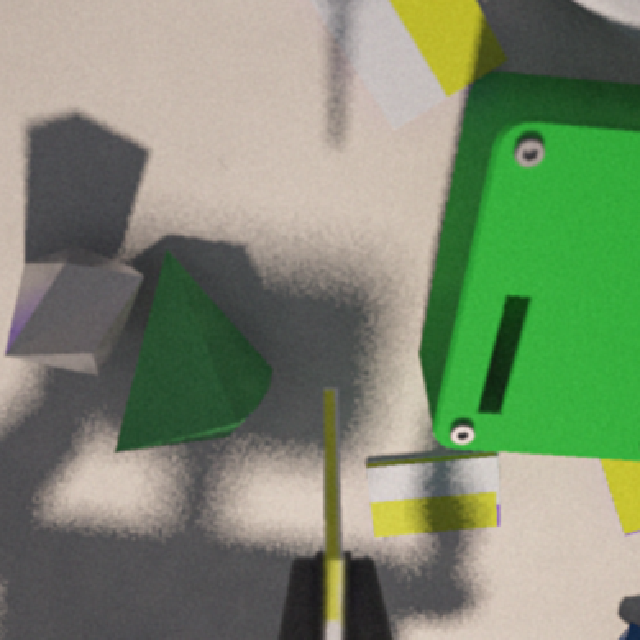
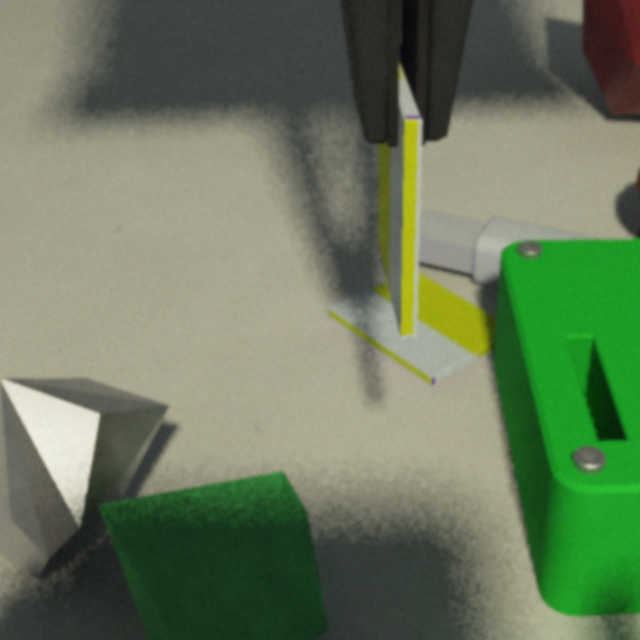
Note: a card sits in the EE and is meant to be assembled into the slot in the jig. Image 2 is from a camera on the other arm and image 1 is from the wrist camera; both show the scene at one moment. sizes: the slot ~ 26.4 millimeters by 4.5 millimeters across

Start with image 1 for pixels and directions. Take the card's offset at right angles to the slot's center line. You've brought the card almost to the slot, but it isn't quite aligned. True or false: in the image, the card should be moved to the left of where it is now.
False
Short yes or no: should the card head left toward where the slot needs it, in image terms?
No
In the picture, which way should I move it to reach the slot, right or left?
right
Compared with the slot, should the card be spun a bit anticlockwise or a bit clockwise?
clockwise
